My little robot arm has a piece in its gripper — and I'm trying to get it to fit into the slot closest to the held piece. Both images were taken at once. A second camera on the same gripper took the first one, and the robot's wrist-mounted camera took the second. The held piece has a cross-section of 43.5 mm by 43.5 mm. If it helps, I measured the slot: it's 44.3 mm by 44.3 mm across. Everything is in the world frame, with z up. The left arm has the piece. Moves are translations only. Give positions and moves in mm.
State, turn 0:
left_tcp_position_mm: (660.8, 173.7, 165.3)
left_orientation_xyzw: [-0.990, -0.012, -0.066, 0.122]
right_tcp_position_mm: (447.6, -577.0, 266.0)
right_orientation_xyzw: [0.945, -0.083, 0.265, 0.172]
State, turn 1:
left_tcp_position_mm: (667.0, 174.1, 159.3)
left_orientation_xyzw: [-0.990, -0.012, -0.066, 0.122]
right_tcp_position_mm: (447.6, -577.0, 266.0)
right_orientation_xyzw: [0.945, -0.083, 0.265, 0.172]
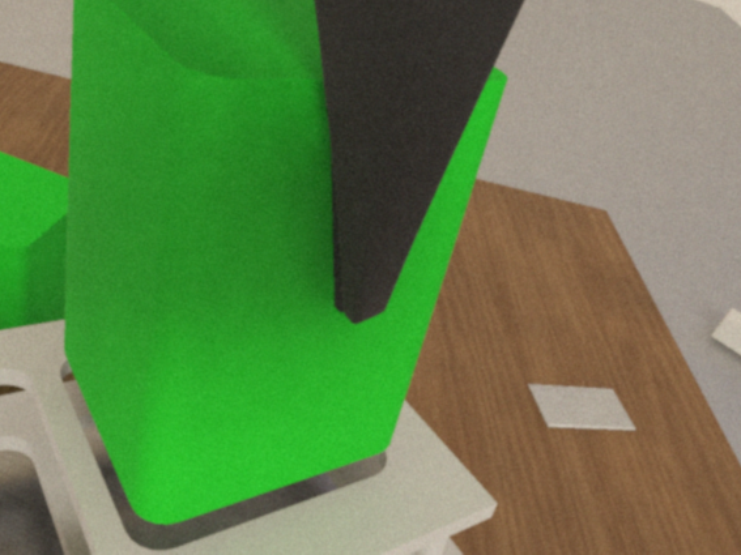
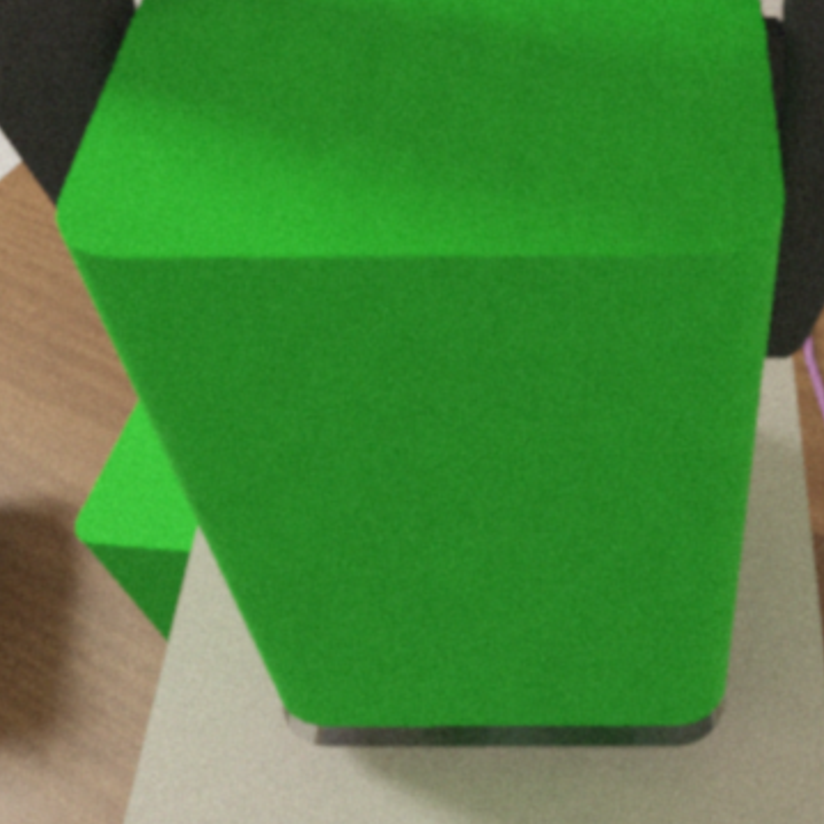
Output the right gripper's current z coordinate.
266.0
